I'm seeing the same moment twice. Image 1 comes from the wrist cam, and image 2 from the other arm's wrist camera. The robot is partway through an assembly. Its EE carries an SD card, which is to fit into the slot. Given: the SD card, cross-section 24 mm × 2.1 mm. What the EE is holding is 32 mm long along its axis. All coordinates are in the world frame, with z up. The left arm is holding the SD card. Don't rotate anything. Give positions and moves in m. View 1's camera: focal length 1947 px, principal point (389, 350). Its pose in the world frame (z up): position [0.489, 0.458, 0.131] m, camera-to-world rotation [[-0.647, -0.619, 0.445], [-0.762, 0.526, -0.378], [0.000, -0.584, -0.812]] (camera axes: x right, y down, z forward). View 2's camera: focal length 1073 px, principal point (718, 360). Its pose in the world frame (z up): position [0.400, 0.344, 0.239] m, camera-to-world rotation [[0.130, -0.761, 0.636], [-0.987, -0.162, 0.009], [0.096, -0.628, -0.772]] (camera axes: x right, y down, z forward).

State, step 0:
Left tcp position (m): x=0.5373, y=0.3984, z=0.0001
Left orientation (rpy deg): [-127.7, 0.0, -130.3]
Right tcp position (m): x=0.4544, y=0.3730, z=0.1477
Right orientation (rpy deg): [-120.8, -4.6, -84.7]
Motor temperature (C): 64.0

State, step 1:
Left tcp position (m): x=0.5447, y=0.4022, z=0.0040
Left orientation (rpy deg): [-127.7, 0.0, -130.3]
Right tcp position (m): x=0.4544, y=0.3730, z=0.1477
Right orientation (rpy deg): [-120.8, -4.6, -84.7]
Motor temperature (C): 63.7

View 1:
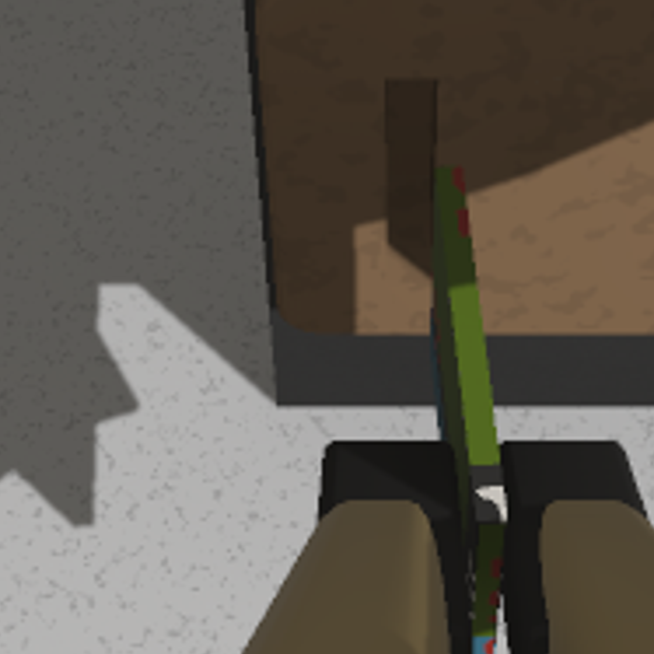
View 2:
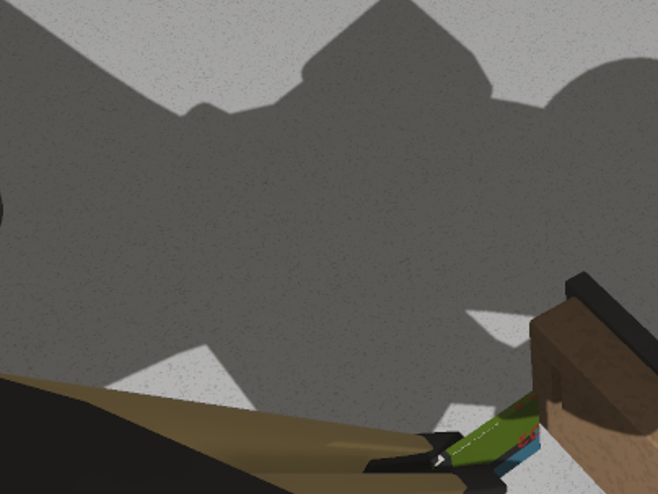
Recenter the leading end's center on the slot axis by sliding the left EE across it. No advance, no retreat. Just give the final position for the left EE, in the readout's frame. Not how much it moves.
x=0.5465, y=0.4043, z=0.0035
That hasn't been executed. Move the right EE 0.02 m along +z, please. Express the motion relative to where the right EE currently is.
x=0.0000, y=0.0000, z=0.0200
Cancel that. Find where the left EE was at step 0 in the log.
x=0.5373, y=0.3984, z=0.0001
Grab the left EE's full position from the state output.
x=0.5447, y=0.4022, z=0.0040
